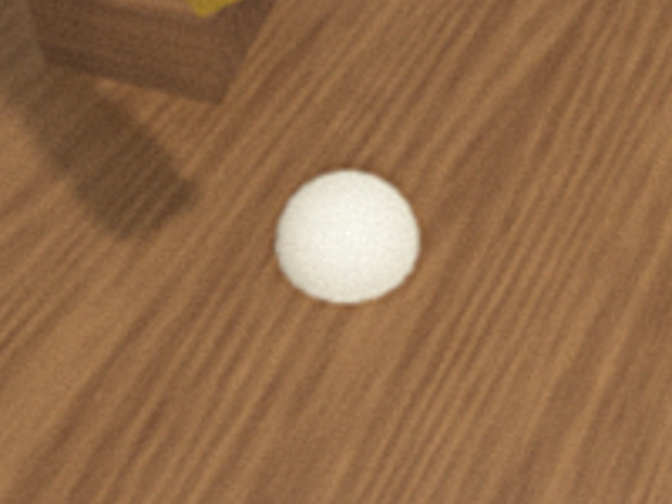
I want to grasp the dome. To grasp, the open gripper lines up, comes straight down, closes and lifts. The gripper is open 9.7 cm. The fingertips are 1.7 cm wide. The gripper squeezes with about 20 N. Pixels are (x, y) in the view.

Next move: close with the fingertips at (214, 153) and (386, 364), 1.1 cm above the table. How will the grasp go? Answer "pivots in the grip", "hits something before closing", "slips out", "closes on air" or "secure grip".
slips out
